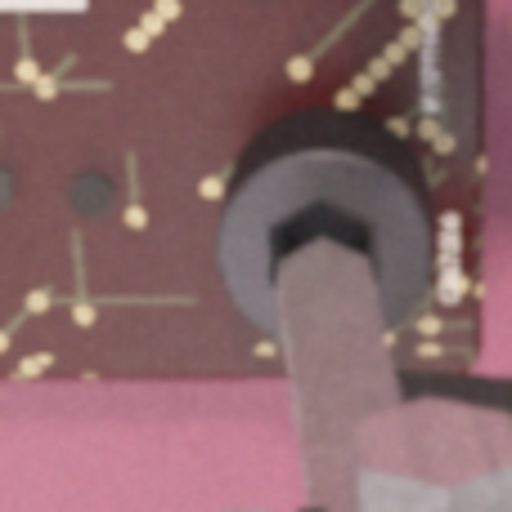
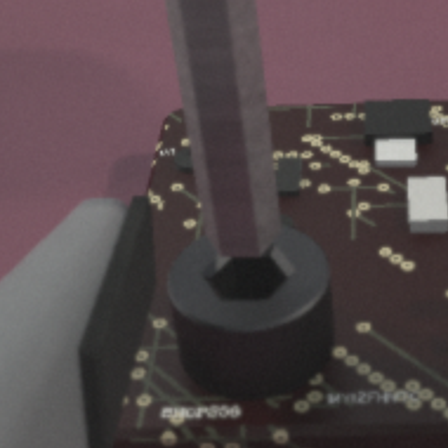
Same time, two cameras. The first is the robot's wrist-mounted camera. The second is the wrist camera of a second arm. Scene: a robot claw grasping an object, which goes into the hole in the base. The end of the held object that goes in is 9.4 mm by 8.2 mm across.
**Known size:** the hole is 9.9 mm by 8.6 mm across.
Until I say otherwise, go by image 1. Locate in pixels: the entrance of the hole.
(324, 255)
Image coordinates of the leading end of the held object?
(323, 282)
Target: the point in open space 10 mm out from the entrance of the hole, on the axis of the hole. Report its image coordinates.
(320, 300)
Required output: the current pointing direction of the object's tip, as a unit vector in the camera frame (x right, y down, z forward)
[-0.11, -0.50, 0.86]
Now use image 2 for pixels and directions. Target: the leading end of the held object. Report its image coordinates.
(243, 235)
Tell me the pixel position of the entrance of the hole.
(248, 271)
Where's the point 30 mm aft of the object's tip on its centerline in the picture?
(215, 37)
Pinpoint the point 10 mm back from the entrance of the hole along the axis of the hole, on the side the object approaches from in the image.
(240, 209)
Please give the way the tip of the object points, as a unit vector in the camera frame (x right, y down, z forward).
[0.05, 0.73, 0.68]
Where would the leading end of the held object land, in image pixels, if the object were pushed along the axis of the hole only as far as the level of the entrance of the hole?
(248, 272)
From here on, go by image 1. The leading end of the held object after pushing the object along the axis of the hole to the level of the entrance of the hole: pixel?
(325, 255)
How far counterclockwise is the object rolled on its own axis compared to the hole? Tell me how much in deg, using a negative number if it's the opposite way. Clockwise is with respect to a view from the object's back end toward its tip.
0
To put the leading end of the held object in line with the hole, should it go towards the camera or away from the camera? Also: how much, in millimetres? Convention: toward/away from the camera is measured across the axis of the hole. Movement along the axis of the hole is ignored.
0 mm
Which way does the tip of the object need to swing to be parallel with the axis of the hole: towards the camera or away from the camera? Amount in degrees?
Towards, 1°
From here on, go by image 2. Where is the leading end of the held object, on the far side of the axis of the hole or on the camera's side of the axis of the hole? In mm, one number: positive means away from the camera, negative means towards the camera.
0
